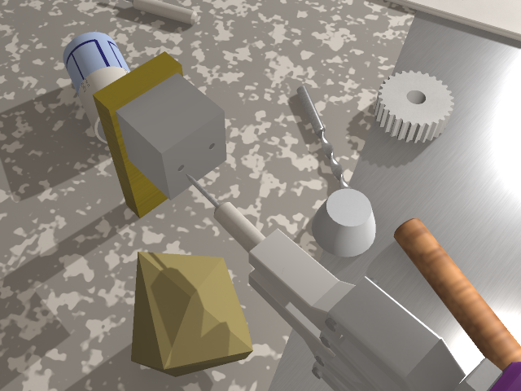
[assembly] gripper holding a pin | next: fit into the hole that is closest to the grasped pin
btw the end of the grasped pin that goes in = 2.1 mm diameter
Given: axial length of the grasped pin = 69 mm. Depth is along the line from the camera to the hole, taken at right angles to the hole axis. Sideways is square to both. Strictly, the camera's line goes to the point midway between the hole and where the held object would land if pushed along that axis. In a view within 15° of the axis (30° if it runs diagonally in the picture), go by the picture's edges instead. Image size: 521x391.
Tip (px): (185, 173)
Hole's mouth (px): (181, 168)
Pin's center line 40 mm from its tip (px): (248, 236)
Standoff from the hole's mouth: 3 mm
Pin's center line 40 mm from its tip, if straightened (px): (250, 233)
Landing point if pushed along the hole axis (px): (181, 169)
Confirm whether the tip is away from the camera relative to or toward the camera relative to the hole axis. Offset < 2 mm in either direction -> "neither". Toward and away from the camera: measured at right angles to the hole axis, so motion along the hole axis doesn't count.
neither
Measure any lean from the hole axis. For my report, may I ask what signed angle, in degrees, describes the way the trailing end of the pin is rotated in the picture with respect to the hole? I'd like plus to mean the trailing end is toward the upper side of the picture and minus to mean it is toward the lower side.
-2.1°
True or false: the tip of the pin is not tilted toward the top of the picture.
False
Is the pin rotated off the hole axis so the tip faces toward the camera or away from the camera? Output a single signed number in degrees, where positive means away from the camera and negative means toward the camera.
-1.1
